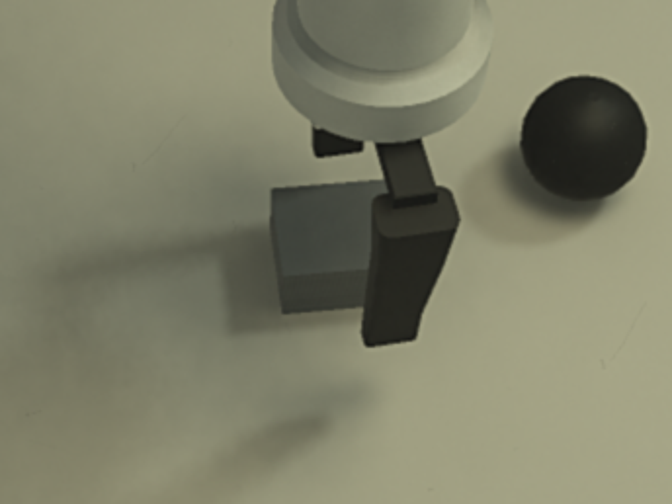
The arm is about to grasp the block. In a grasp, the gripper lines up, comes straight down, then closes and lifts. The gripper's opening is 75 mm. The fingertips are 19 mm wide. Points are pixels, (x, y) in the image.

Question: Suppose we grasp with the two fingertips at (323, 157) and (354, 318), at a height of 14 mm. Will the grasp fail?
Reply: No.
